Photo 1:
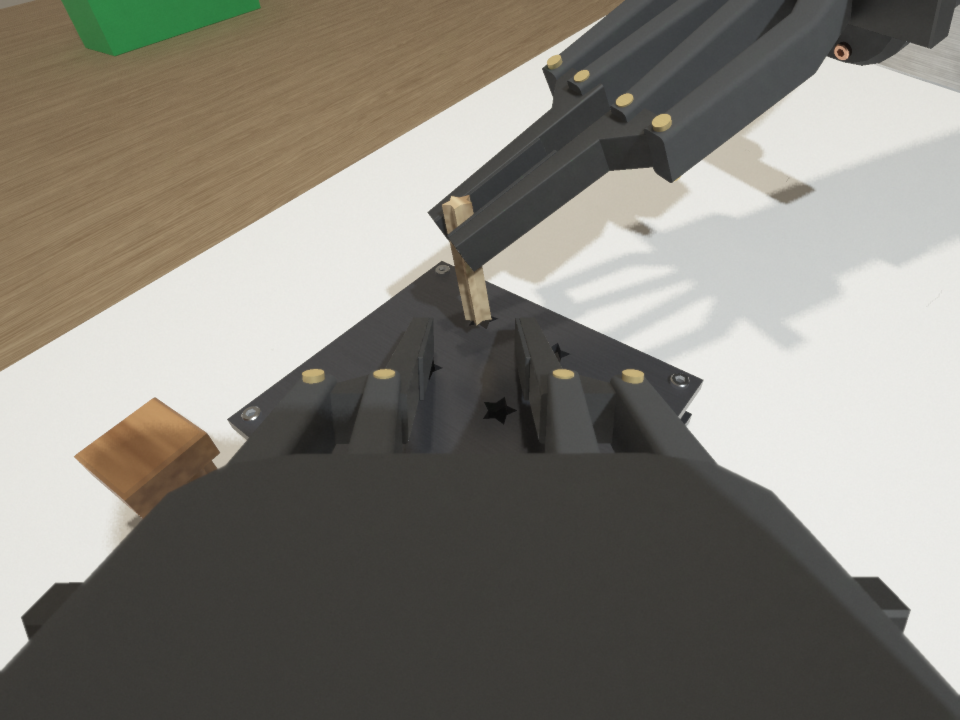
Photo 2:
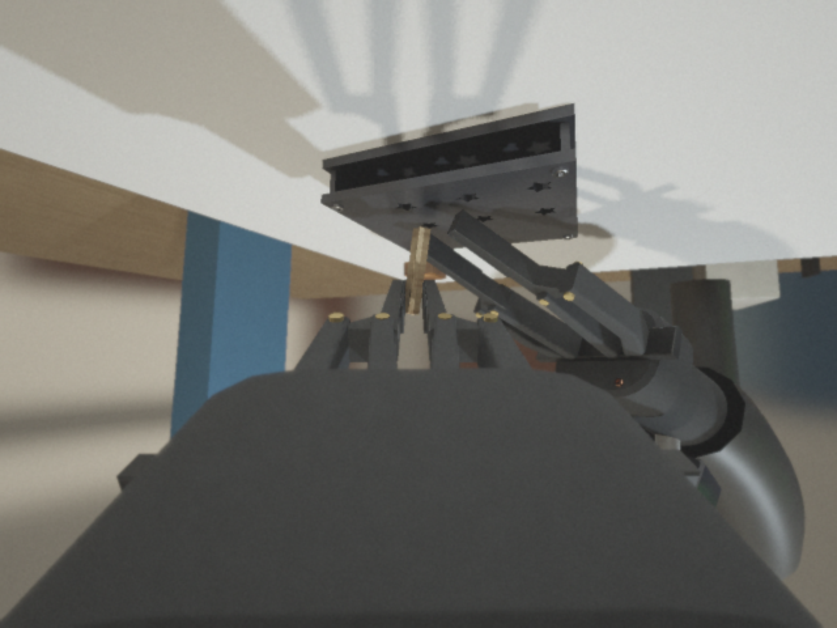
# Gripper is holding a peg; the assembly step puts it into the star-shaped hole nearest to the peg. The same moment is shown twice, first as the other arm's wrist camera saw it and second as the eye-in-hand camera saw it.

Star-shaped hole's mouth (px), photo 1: [482, 318]
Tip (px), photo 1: [479, 316]
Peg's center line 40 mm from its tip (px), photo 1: [458, 203]
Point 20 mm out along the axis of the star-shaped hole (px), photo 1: [478, 273]
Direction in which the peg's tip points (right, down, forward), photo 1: [0.14, 0.75, 0.65]
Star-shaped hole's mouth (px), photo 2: [405, 206]
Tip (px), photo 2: [422, 229]
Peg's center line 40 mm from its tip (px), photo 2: [411, 312]
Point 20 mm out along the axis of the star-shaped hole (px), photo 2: [405, 248]
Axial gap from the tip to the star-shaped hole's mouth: 9 mm
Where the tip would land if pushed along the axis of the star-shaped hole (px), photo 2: [423, 210]
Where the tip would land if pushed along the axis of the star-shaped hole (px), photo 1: [480, 337]
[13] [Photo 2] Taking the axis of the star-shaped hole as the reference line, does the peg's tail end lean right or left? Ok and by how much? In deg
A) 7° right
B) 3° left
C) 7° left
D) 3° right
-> C
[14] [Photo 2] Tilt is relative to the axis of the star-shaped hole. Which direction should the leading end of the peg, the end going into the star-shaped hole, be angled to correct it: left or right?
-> left
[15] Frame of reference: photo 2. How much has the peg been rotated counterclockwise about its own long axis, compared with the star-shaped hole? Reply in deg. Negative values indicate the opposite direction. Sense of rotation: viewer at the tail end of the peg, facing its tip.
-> -24
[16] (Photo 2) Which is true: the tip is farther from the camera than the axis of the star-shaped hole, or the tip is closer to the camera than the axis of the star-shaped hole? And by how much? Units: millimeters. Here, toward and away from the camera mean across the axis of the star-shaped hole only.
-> Farther, 5 mm
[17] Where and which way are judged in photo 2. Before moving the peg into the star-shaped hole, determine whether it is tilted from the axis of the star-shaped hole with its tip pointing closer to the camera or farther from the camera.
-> Closer
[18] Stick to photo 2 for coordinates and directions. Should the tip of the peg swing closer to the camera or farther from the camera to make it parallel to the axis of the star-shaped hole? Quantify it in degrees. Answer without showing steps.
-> Farther, 2°
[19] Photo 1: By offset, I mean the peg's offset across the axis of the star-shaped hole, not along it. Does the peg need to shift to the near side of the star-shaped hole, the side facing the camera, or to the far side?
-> far
